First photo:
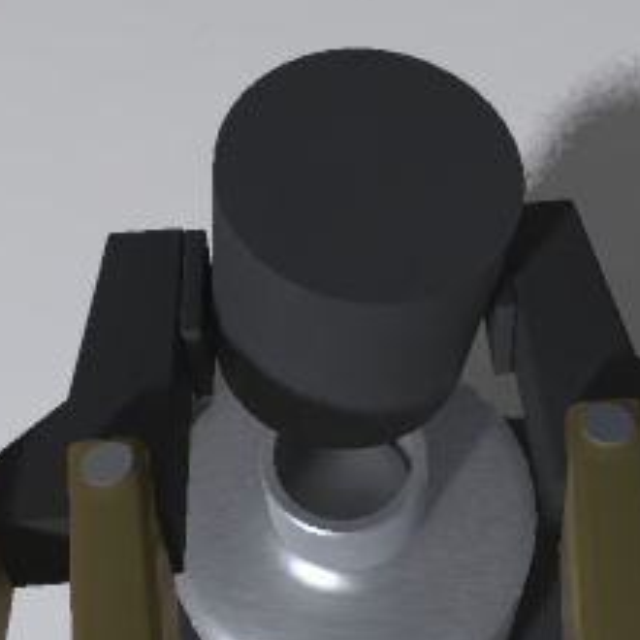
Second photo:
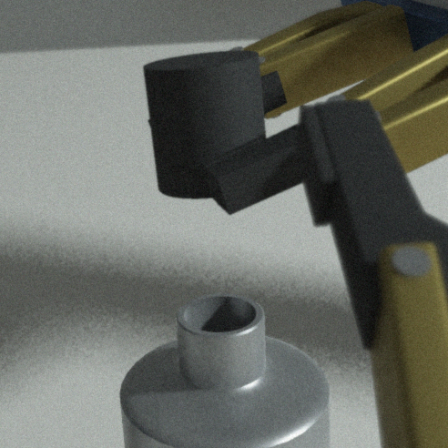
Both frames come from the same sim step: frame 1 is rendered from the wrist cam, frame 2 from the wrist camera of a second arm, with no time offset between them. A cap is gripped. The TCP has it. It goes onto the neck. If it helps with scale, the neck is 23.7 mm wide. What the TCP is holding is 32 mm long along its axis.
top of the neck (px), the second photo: (220, 313)
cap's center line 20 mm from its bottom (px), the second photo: (205, 106)
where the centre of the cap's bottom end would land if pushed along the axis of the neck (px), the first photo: (351, 456)
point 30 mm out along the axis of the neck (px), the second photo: (214, 210)
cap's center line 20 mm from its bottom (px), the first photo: (358, 237)

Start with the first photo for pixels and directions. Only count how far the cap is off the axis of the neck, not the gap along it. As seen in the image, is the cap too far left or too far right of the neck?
Too far right
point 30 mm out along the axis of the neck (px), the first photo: (333, 357)

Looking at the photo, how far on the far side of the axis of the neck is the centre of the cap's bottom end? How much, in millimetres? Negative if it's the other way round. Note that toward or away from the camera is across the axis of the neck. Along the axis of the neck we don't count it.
-1
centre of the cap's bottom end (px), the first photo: (340, 333)
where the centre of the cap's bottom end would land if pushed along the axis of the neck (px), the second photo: (220, 311)

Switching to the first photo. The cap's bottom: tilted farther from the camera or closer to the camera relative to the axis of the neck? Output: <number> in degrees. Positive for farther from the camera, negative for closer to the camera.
-1
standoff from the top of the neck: 37 mm
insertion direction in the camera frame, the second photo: [0.07, 0.93, 0.35]
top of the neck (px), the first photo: (343, 453)
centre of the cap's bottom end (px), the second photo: (213, 183)

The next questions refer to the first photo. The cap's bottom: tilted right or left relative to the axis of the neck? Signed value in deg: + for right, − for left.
-7

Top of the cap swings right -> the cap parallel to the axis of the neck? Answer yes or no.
no

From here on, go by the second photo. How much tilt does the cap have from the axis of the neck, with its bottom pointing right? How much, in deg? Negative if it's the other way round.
3
